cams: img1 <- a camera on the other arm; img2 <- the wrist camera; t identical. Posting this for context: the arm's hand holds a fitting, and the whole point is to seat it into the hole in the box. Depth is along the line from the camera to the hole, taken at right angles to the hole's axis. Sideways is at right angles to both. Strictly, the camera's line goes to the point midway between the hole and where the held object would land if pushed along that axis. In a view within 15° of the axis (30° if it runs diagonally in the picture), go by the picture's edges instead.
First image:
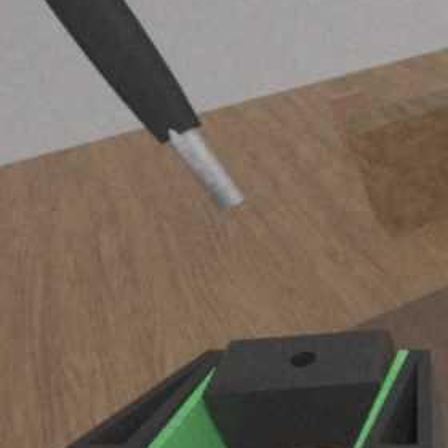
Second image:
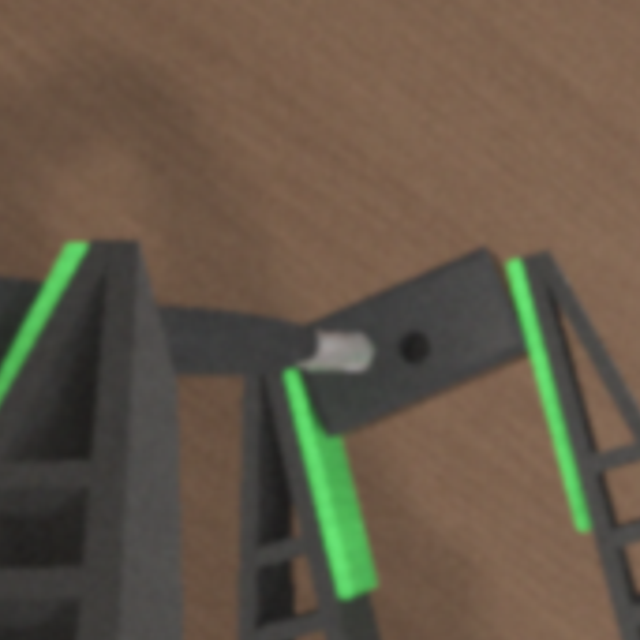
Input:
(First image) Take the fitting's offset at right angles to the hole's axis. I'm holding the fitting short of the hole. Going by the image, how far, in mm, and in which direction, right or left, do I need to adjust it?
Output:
1.8 mm, right
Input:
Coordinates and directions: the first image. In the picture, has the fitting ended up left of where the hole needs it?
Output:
Yes
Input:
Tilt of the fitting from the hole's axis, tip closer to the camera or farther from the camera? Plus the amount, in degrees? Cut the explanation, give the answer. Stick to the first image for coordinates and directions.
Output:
closer, 19°
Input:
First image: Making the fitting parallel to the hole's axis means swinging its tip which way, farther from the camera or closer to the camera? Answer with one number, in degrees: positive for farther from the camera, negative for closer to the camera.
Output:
+19
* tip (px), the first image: (232, 205)
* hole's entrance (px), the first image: (303, 359)
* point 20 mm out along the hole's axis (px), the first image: (264, 253)
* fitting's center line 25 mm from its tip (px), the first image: (98, 19)
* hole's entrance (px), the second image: (414, 347)
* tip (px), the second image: (358, 352)
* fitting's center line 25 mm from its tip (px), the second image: (194, 341)
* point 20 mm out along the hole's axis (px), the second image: (385, 343)
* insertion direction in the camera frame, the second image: [0.02, 0.08, 1.00]
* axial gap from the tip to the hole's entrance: 28.0 mm
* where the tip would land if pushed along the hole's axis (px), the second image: (403, 357)
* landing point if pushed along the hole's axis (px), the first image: (291, 362)
